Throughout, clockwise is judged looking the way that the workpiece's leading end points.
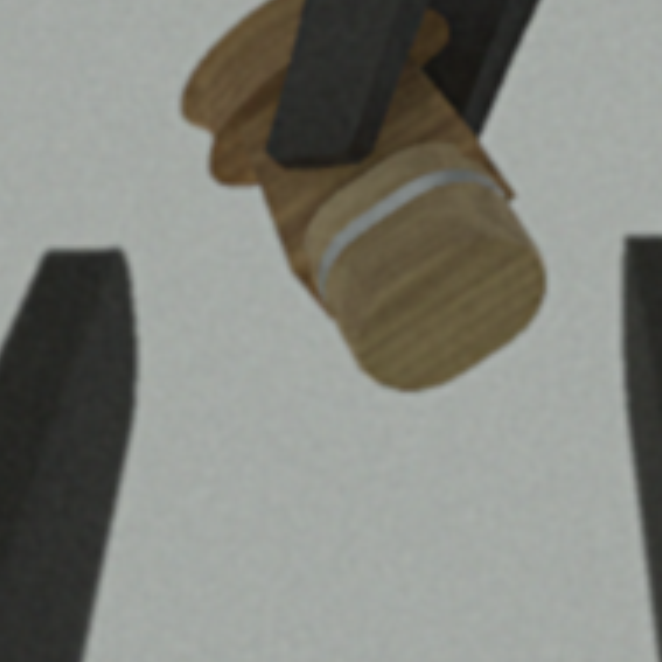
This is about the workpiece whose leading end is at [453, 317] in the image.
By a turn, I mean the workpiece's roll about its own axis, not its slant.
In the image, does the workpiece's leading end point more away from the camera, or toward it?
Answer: Toward
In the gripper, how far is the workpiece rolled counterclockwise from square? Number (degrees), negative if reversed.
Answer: 11
